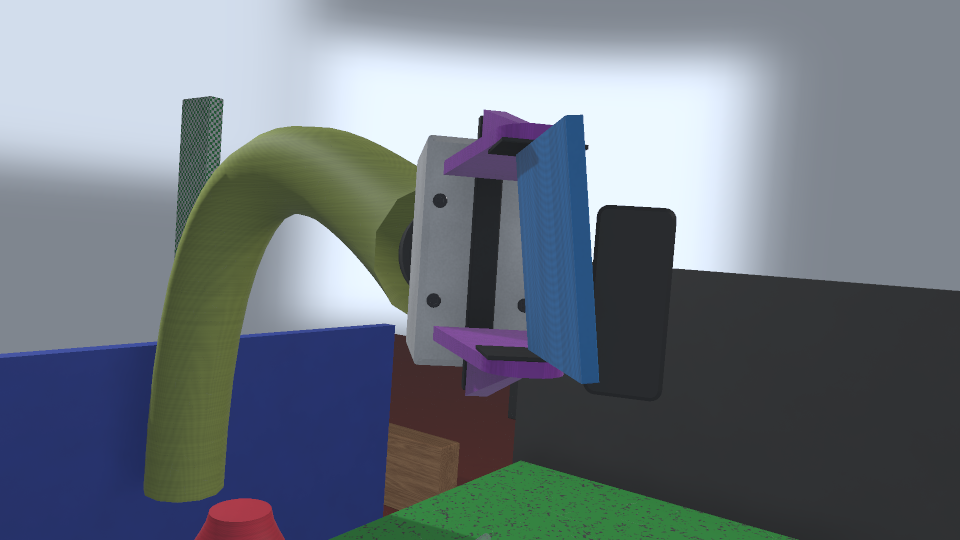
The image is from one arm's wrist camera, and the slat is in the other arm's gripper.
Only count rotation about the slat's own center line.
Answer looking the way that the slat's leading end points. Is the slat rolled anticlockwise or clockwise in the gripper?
Clockwise
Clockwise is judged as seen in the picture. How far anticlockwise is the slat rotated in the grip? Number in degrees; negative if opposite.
+7
